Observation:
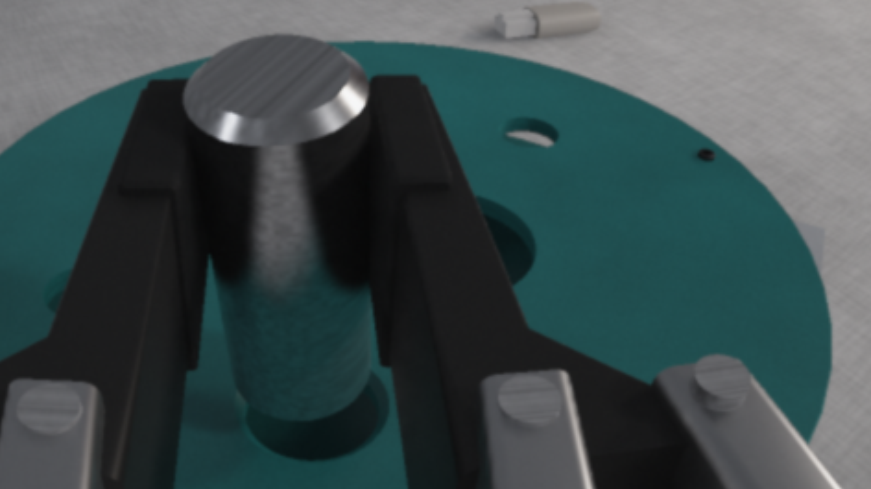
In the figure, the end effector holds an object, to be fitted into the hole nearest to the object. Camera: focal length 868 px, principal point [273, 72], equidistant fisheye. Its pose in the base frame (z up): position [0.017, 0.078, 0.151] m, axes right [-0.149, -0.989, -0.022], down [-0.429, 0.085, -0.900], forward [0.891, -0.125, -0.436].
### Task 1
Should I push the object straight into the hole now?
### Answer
Not yet. Swing the object's top 3.0 degrees to the right and 7.6 degrees further from the camera, pivoting on its tip. Move the object 1.6 mm to the right. Then slide it straight in.
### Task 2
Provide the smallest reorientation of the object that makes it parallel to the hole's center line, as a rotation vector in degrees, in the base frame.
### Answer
[4, 7, 0]
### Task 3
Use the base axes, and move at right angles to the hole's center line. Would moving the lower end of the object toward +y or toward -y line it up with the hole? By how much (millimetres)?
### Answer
-y, 1.6 mm
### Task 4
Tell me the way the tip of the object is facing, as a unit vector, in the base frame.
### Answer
[0.12, -0.07, -0.99]
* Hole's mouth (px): [312, 403]
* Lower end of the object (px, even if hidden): [301, 371]
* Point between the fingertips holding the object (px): [285, 167]
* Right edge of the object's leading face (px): [357, 369]
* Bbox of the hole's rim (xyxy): [244, 356, 379, 454]
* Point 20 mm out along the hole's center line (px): [312, 306]
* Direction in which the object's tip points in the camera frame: [0.08, 0.83, 0.55]
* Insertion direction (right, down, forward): [0.02, 0.90, 0.44]
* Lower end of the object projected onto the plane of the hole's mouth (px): [301, 403]
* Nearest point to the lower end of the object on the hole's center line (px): [312, 371]
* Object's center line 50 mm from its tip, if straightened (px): [299, 64]
